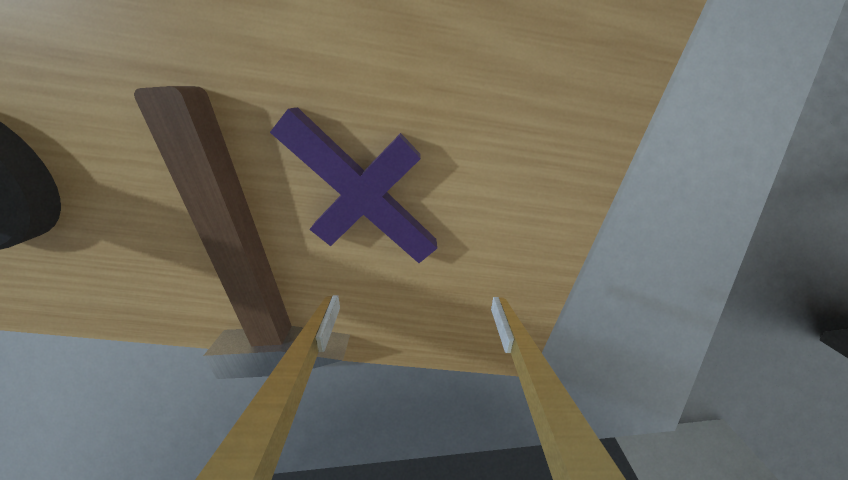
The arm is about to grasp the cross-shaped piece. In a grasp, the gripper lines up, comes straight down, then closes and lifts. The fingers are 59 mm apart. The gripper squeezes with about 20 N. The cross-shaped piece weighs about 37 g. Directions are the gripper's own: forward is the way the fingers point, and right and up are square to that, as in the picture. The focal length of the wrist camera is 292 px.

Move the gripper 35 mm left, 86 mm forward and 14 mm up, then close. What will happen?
It's held firmly, and lifts cleanly.

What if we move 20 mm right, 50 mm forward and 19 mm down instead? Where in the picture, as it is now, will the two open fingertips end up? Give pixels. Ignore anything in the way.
(399, 270) and (502, 271)

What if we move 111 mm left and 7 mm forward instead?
(61, 287) and (212, 288)

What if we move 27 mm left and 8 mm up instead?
(262, 282) and (422, 284)

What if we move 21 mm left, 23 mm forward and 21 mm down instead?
(312, 304) and (433, 305)

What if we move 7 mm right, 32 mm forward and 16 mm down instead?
(371, 285) and (486, 286)

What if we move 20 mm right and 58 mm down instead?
(395, 397) and (517, 397)

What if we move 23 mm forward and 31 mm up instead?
(345, 204) and (489, 207)

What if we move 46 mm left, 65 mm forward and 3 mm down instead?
(287, 231) and (389, 233)
